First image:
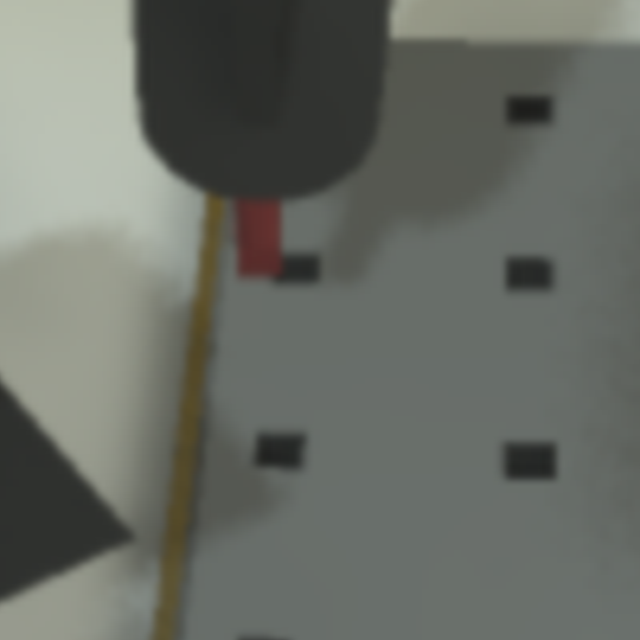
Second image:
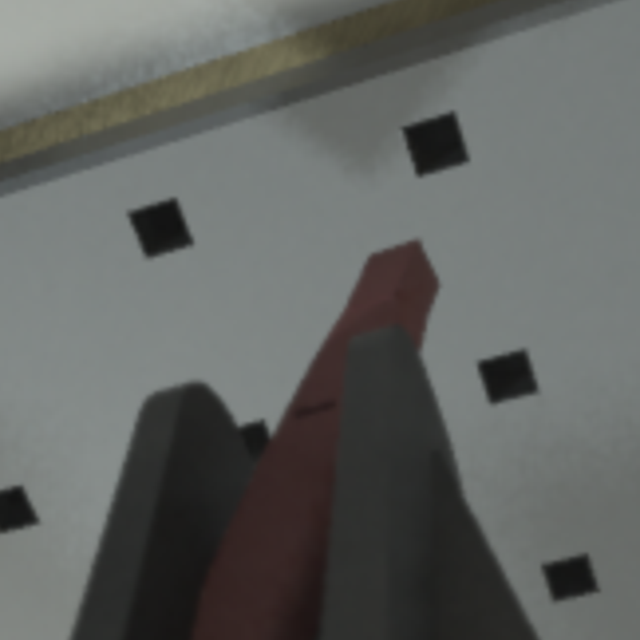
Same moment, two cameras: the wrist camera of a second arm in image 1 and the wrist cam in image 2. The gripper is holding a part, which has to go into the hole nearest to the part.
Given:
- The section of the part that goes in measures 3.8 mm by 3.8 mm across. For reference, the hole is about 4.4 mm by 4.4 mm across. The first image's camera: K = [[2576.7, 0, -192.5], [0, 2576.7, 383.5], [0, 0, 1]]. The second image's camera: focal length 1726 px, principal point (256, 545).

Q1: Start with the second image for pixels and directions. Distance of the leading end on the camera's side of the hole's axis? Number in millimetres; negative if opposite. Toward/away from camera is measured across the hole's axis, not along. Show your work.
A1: The second image: leading end at (405, 268), hole at (436, 144)
The first image: leading end at (258, 260), hole at (279, 450)
Let g be the gap along the axis, d the offset away from the second image's camera, and s the offset to the right in the second image
s ≈ -2.0 mm
In the second image it looks 8.4 mm out along the axis: 0.35 g + 0.94 d + 0.02 s = 8.4
In the first image it looks 16.4 mm out along the axis: 0.67 g - 0.29 d + 0.68 s = 16.4
Solving: g = 26.2 mm, d = -0.8 mm
Answer: 0.8

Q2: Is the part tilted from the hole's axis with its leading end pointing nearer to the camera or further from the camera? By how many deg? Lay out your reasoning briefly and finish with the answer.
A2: Leading end at (405, 268)
30 mm back along its center line: (299, 517)
If it were straight, that would be at (396, 492)
The difference has a component of 33.1 px further from the camera
At about 15.17 px/mm, that's 33.1 / 15.17 = 2.2 mm
Its tail end leans asin(2.2 / 30) = 4° that way, so its leading end points nearer to the camera
Answer: nearer, 4°

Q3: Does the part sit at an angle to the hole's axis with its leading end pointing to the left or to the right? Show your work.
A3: Leading end at (405, 268)
30 mm back along its center line: (299, 517)
If it were straight, that would be at (396, 492)
The difference has a component of 97.4 px to the left
At about 17.88 px/mm, that's 97.4 / 17.88 = 5.4 mm
Its tail end leans asin(5.4 / 30) = 10° that way, so its leading end points to the right
Answer: right

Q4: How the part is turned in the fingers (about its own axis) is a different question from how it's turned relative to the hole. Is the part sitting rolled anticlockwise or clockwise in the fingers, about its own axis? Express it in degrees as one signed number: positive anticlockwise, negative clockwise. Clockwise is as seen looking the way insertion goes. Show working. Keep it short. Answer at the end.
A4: Across its leading end, its midline runs from (381, 276) to (430, 260)
Square in the fingers, that would run from (380, 273) to (431, 263)
So it's rolled about 7° anticlockwise
Answer: 7

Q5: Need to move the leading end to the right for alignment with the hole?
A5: yes
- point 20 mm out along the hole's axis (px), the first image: (276, 298)
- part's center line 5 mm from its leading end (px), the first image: (257, 226)
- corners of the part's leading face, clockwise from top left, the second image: (370, 253), (419, 236), (441, 283), (392, 299)
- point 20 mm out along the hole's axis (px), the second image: (435, 241)
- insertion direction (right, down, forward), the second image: [0.09, -0.55, 0.83]
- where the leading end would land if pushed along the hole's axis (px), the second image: (411, 136)
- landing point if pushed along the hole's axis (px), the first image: (264, 463)
